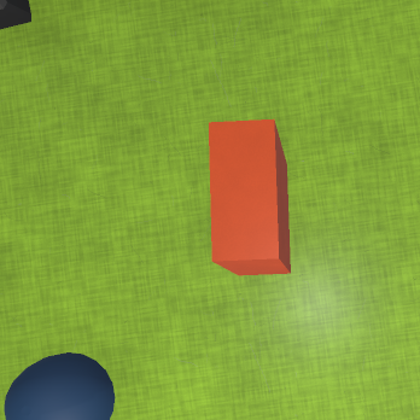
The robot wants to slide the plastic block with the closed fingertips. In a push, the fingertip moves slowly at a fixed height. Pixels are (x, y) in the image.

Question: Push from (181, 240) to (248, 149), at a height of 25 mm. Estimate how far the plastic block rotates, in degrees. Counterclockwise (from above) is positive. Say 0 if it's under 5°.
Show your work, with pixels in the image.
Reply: In the image, it goes mostly up.
The center of mass is at (254, 206).
The push's line passes left of the center of mass.
Pushing up, left of the center of mass, turns it clockwise.
Answer: -24
